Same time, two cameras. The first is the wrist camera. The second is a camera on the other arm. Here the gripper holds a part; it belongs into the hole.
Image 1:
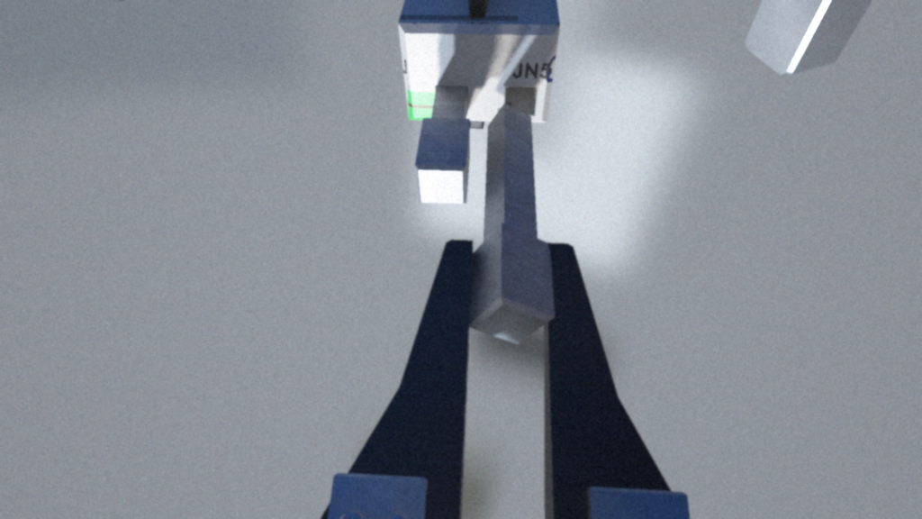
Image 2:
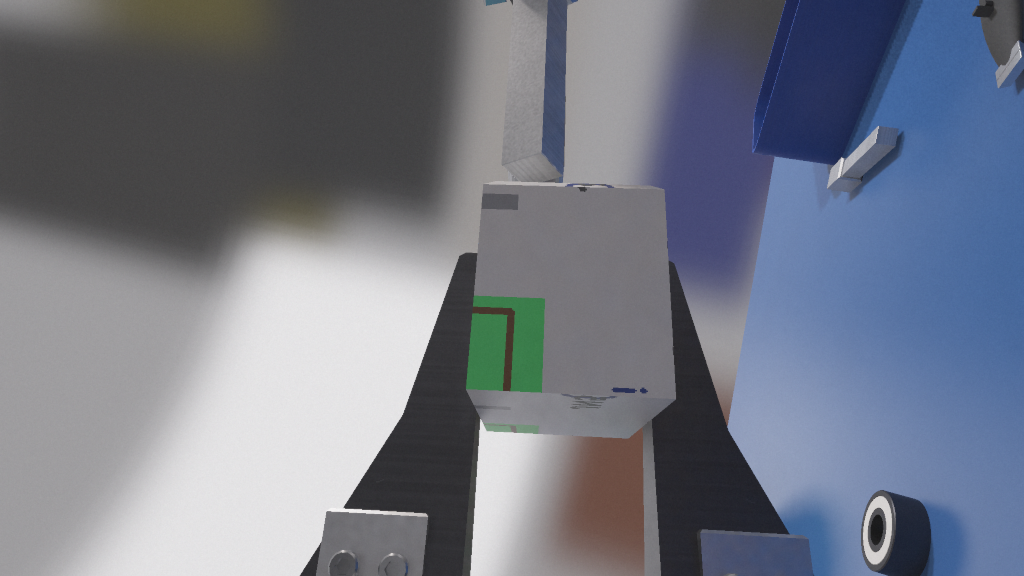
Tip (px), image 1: (509, 120)
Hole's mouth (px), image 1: (520, 101)
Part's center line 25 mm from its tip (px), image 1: (509, 177)
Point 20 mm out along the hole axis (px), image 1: (521, 142)
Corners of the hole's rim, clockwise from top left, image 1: (505, 87), (537, 87), (534, 115), (504, 114)
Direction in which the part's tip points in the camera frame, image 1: [0.06, -0.77, 0.64]
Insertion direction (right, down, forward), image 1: [0.06, -0.77, 0.64]
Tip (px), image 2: (532, 170)
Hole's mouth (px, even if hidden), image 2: (532, 202)
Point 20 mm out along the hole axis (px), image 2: (536, 118)
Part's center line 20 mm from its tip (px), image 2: (536, 93)
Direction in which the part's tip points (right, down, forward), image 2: [-0.05, 0.93, -0.38]
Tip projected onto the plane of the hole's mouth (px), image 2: (530, 211)
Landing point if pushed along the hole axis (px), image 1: (509, 102)

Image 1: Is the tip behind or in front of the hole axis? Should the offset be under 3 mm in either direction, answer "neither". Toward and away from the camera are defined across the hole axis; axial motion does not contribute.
neither

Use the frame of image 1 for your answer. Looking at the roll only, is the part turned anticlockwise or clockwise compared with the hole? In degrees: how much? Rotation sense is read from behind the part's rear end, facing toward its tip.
30° clockwise

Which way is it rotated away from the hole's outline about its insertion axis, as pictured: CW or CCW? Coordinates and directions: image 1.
CW

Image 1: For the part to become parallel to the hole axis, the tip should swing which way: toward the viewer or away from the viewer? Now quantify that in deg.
0°

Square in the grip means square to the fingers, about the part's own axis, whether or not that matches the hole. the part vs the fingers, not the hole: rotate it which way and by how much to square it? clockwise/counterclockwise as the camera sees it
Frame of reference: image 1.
counterclockwise, 30°

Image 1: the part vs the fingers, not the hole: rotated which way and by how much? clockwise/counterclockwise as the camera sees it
clockwise, 30°

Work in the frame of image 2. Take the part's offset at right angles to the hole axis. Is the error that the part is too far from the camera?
Yes

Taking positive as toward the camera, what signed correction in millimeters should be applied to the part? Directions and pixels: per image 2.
+3.5 mm
